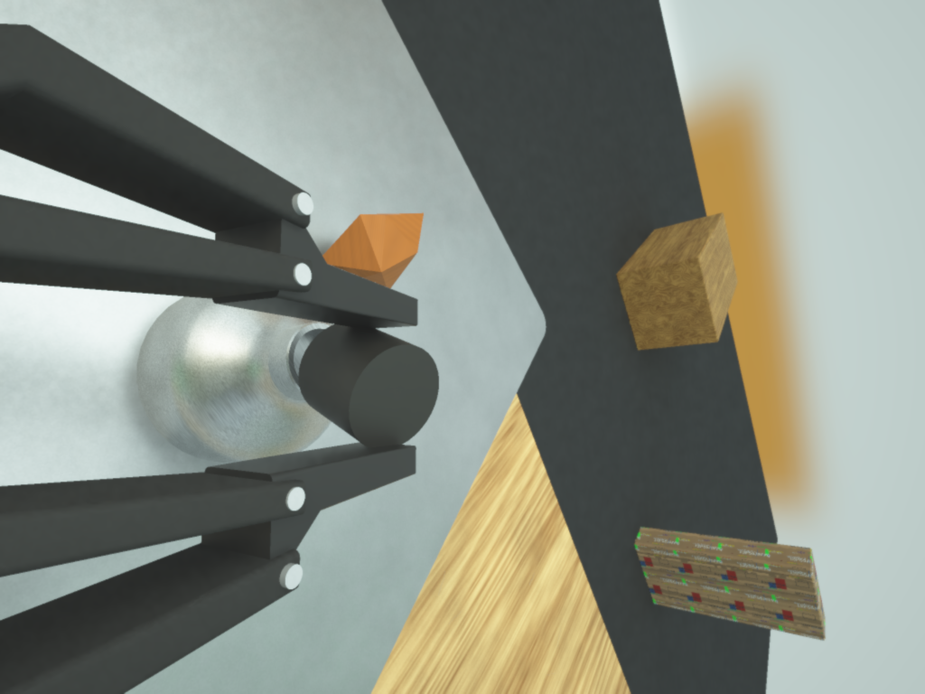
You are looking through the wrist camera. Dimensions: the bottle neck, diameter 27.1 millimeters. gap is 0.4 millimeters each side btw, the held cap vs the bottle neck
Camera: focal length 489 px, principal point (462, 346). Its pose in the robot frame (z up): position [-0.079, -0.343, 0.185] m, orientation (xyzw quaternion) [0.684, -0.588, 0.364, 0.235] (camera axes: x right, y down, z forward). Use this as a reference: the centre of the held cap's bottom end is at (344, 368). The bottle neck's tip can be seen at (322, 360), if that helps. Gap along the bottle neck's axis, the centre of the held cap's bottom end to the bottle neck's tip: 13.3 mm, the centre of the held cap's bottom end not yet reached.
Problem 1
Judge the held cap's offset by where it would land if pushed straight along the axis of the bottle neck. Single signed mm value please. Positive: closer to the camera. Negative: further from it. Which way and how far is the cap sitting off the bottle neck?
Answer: 1
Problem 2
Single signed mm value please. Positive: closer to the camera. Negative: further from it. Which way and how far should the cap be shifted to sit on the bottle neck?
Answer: -1
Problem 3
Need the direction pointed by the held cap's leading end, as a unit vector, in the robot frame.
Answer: [0.38, -0.01, -0.93]
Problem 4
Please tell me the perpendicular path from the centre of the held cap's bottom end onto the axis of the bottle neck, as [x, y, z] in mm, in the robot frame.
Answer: [4.0, -0.4, 0.0]
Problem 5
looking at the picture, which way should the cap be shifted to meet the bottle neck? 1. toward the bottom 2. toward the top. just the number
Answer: 2
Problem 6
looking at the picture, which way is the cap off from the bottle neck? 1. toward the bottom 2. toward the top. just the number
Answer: 1
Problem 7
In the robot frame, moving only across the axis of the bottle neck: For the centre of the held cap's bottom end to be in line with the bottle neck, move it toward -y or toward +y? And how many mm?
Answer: 0 mm
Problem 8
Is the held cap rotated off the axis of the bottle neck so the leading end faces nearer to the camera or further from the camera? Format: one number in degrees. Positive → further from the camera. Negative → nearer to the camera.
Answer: 7
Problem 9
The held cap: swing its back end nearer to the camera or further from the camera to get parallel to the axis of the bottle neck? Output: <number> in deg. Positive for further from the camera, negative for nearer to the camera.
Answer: 7
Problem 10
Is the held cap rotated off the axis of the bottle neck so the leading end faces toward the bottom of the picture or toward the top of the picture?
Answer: Up
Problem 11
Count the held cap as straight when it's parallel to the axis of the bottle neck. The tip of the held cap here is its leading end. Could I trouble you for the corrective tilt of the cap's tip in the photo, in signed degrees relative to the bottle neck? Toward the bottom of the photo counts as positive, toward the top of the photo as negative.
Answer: +21°
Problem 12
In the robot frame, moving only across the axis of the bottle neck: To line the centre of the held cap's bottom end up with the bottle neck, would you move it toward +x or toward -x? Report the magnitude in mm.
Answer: 4 mm +x
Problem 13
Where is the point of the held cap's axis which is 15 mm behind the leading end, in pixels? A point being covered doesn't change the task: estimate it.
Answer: (370, 382)
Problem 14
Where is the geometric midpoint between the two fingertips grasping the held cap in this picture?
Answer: (388, 385)
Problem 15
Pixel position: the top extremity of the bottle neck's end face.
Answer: (317, 323)
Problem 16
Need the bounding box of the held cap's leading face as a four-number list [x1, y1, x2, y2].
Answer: [298, 320, 384, 414]
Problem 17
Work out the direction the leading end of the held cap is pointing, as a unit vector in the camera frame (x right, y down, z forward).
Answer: [-0.69, -0.27, 0.67]
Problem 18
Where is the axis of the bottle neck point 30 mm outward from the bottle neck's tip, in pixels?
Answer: (380, 351)
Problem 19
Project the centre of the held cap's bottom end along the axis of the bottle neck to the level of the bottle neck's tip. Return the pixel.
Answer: (320, 371)
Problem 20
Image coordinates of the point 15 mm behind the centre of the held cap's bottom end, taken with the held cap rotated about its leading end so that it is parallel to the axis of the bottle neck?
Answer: (374, 364)
